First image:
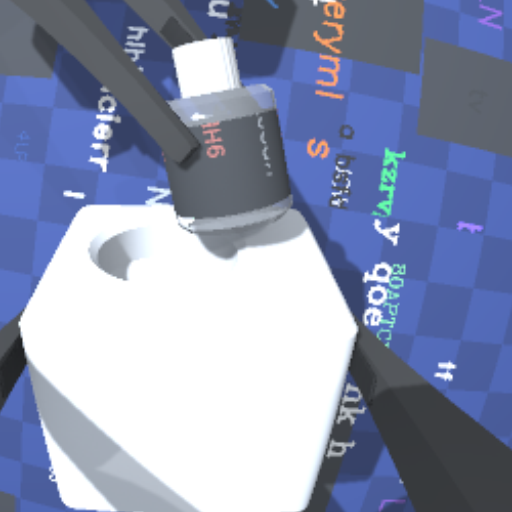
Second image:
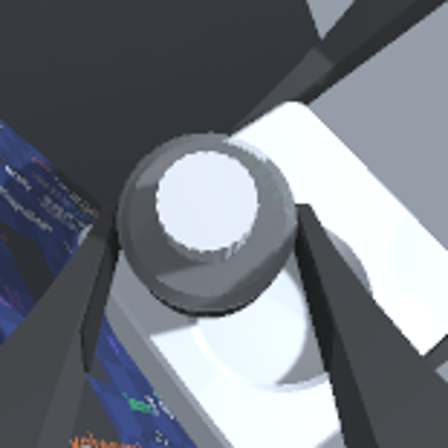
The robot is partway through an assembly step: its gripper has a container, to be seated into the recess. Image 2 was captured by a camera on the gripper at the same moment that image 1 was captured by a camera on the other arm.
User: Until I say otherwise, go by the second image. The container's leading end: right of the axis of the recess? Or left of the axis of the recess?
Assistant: Left
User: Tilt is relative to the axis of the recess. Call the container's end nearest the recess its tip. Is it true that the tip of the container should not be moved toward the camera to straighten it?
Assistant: No
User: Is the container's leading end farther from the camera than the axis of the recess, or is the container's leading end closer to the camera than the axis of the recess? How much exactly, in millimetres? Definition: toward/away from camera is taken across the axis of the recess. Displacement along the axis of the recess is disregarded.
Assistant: 8 mm farther
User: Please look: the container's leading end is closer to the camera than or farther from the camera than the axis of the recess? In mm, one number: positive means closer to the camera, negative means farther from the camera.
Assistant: -8
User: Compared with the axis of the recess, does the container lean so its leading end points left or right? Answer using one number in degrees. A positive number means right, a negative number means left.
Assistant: -2
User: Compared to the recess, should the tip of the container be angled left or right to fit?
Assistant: Right.
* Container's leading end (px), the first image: (236, 219)
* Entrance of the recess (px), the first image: (167, 245)
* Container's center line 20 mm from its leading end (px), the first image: (221, 140)
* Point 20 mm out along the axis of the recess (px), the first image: (167, 165)
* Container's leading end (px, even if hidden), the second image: (207, 247)
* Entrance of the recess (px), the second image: (280, 300)
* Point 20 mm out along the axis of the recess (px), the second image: (291, 261)
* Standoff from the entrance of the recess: 5 mm
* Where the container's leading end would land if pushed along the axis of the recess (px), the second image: (207, 256)
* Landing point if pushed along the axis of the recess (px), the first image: (235, 235)
